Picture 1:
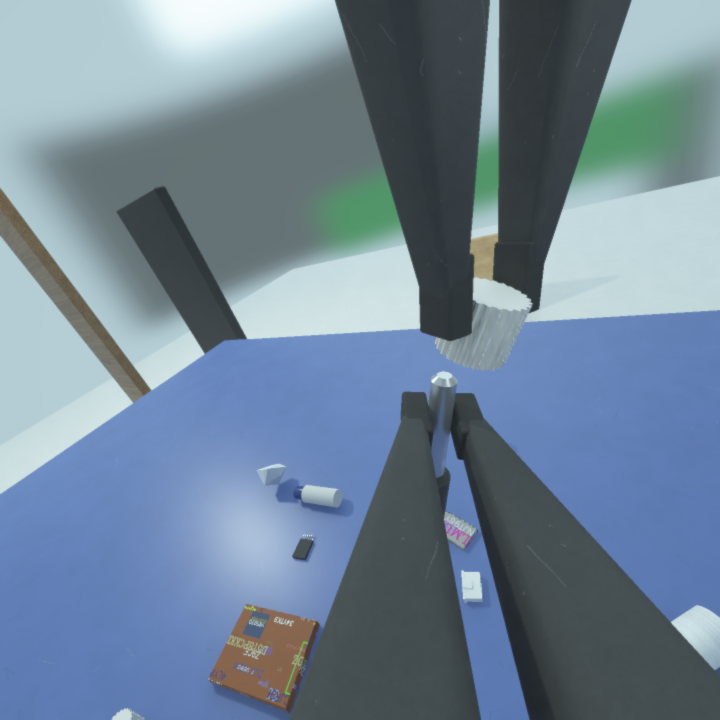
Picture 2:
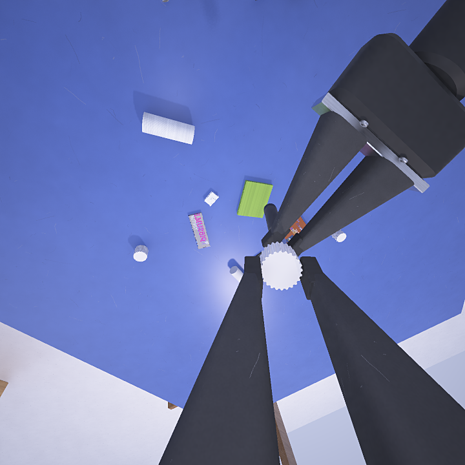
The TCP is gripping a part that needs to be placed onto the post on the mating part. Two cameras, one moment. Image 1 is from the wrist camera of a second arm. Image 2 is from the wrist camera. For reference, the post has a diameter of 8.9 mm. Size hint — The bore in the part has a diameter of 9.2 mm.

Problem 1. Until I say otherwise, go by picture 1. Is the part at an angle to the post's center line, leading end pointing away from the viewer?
yes
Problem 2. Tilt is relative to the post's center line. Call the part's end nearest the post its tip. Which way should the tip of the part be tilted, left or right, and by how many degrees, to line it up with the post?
Right, 10 degrees
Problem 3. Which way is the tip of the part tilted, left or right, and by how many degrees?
Left, 10 degrees
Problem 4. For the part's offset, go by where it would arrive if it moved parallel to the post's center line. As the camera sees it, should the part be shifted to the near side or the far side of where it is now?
the near side
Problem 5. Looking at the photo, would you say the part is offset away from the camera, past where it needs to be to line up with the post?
Yes
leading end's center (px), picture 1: (469, 349)
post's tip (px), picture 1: (444, 375)
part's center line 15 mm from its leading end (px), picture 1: (485, 309)
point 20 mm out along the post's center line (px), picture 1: (451, 320)
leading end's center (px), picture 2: (277, 259)
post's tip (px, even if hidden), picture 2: (285, 257)
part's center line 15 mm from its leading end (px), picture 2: (280, 267)
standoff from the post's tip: 9.4 mm
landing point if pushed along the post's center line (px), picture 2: (276, 252)
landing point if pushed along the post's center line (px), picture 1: (465, 374)
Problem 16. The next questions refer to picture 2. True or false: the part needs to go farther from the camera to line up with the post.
True
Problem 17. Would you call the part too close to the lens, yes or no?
Yes
